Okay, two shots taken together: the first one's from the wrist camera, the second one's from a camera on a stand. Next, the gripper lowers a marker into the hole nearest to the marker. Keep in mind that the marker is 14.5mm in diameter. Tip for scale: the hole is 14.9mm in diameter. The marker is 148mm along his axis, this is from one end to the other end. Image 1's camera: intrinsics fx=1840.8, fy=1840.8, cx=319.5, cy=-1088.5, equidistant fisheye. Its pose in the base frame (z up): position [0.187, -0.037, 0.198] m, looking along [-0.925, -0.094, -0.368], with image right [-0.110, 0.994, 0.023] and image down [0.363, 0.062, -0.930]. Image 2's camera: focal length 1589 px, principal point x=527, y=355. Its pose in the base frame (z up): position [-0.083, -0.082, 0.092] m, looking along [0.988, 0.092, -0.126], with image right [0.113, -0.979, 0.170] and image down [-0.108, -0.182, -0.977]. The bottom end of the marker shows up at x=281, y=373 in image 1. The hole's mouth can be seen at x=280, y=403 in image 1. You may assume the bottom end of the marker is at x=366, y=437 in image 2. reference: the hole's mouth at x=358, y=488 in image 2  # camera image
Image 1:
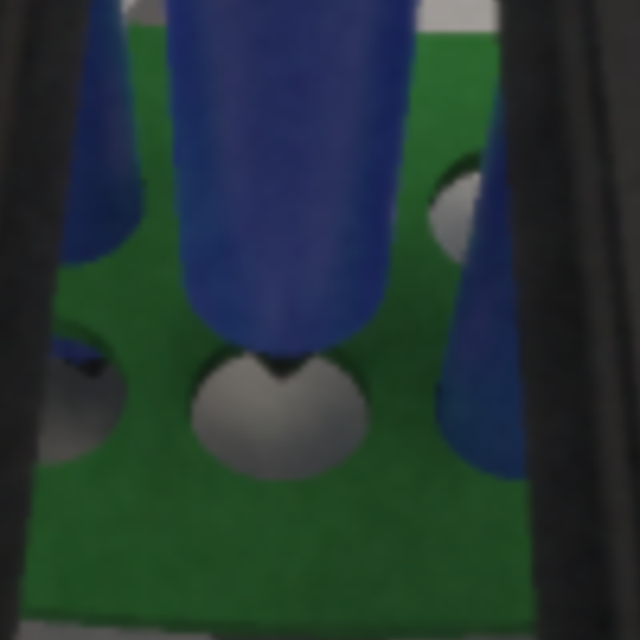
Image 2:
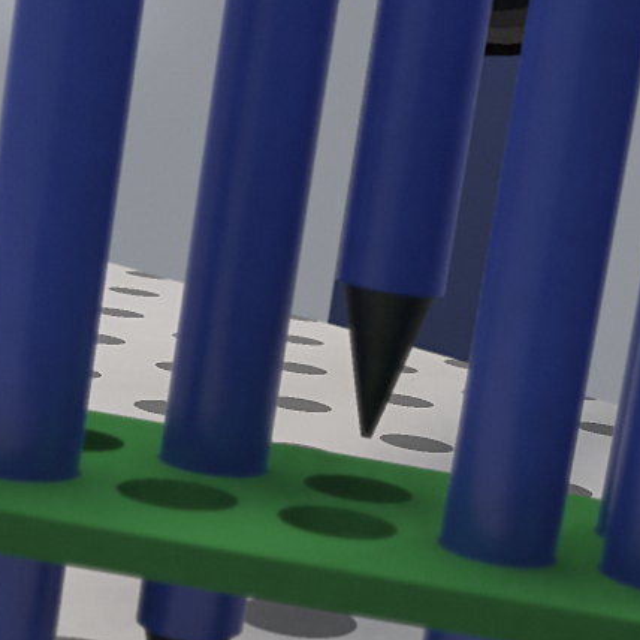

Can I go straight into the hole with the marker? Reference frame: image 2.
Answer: Yes. It's lined up and straight, so guide it straight in.
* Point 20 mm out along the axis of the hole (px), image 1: x=282, y=310
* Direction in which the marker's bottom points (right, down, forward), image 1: [-0.02, 0.93, 0.36]
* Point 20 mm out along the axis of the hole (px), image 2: x=381, y=343
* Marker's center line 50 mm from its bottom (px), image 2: x=425, y=64
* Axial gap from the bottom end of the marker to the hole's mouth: 7.1 mm
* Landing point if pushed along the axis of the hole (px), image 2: x=357, y=488
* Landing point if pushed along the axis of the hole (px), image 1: x=281, y=404
